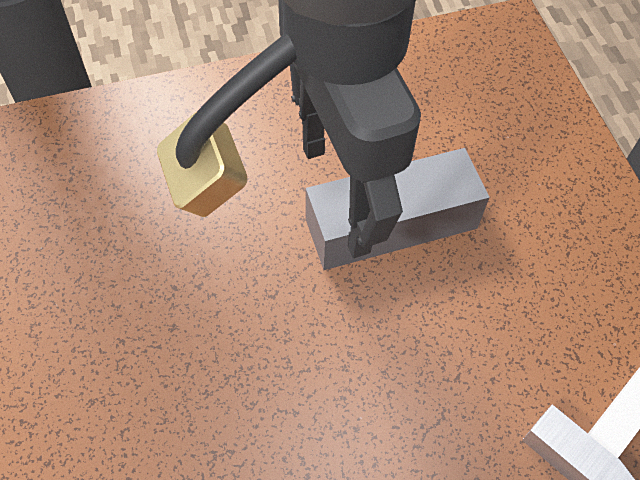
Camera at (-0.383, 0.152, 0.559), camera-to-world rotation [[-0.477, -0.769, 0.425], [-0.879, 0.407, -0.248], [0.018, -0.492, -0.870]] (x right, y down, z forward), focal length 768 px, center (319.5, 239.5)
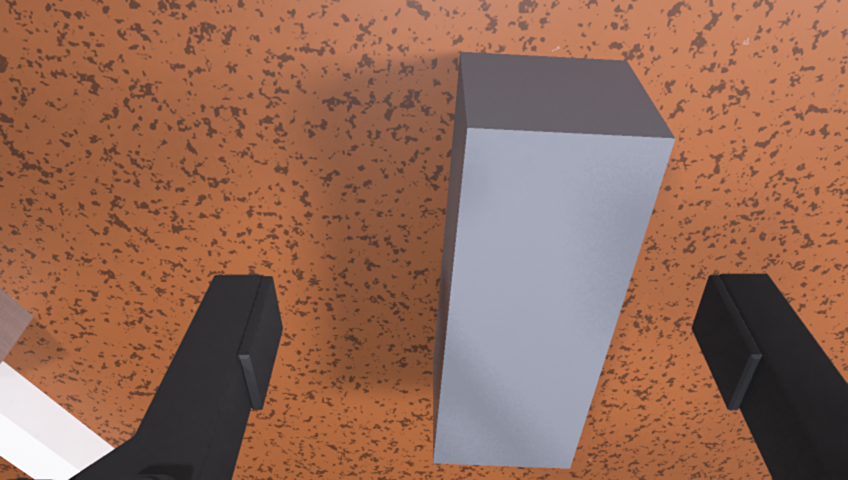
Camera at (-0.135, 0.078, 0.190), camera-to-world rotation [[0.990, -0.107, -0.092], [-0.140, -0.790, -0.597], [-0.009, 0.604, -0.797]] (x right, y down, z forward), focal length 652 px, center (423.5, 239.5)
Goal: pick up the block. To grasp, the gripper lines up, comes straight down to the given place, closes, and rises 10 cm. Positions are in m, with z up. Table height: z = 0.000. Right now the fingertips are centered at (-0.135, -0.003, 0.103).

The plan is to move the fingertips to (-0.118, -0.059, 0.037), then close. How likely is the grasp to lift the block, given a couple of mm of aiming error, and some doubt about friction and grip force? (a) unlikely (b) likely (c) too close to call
b

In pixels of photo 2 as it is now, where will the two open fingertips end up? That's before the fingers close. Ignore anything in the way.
(421, 283) and (666, 283)

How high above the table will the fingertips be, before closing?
0.037 m
